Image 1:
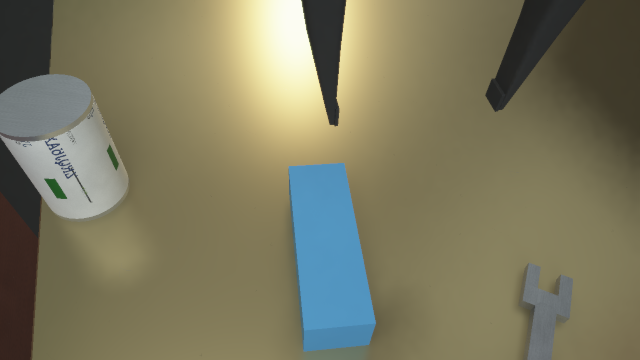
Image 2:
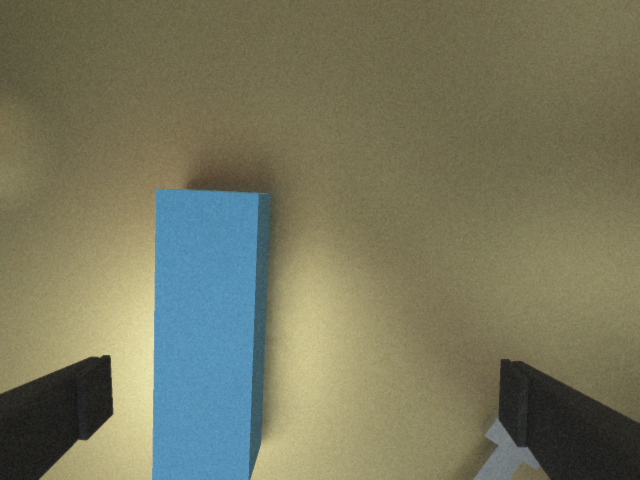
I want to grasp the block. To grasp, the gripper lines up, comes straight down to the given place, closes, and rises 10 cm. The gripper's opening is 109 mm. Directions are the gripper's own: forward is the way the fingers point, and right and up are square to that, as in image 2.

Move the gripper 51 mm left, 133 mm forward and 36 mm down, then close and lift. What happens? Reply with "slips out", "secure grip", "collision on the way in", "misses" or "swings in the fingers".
secure grip
